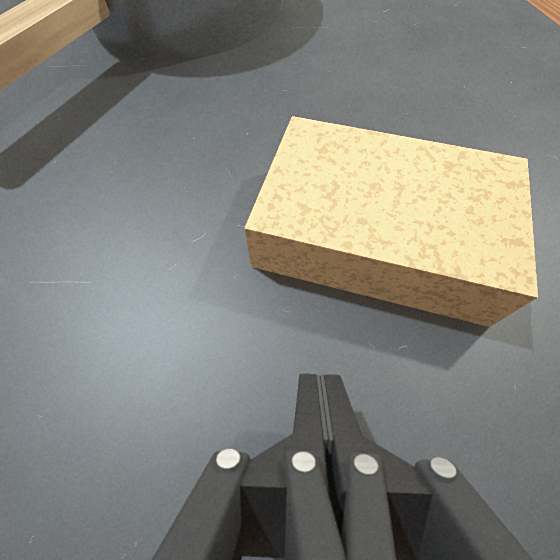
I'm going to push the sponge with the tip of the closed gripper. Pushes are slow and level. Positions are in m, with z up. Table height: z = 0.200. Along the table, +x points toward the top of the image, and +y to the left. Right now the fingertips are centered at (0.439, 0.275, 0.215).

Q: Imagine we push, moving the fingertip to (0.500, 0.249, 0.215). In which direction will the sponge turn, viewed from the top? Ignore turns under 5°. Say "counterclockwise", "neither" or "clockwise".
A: neither
